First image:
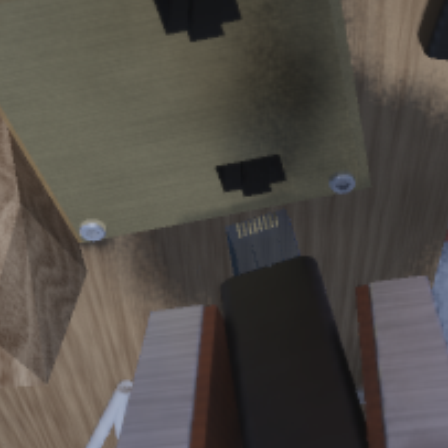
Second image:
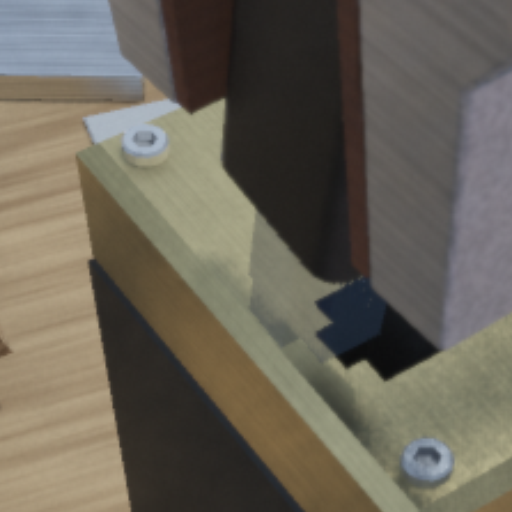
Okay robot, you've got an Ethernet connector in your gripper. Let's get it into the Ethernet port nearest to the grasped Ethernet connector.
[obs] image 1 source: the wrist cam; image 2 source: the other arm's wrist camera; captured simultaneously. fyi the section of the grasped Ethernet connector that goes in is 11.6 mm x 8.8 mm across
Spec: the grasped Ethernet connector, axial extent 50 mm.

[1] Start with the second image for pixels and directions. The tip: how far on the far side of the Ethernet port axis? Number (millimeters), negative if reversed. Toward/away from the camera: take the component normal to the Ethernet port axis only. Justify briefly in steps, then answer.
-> The second image: tip at (313, 305), Ethernet port at (378, 326)
The first image: tip at (259, 228), Ethernet port at (251, 173)
Let g be the gap along the axis, d the offset away from the second image's camera, and s the offset to the right in the second image
s ≈ -6.2 mm
In the second image it looks 1.5 mm out along the axis: 0.67 g + 0.75 d + 0.02 s = 1.5
In the first image it looks 10.3 mm out along the axis: 0.7 g - 0.31 d - 0.65 s = 10.3
Solving: g = 7.1 mm, d = -4.2 mm
So: -4.2

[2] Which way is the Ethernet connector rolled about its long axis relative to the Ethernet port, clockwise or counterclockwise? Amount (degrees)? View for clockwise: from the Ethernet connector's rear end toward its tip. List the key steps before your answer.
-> Across its tip, its midline runs from (274, 325) to (351, 286)
Matched to the Ethernet port, that would run from (273, 324) to (352, 287)
So it's rolled about 2° counterclockwise
So: 2° counterclockwise

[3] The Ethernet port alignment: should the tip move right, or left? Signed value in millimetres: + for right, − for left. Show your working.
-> Tip at (313, 305), Ethernet port at (378, 326)
Gap along the axis ≈ 7.1 mm
Pushed straight in, it lands at (313, 356)
Its miss has a component of 63.8 px left
Scale that way ≈ 10.28 px/mm
Offset = 63.8 / 10.28 = 6.2 mm
So: +6.2

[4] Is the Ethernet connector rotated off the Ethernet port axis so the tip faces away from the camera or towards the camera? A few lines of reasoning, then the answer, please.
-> If it were straight, the Ethernet connector would be seen about 42° from end-on
It's seen about 38° from end-on
Its rear end leans 42 - 38 = 4° towards the camera, so its tip points away from the camera
So: Away
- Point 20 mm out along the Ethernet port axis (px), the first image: (255, 257)
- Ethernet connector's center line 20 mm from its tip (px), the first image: (279, 313)
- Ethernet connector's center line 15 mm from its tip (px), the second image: (333, 194)
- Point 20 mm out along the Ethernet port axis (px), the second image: (387, 170)
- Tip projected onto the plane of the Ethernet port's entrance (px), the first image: (258, 200)

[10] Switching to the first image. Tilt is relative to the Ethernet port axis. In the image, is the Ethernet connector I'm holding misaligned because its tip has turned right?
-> No

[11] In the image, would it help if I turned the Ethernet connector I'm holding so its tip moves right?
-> Yes
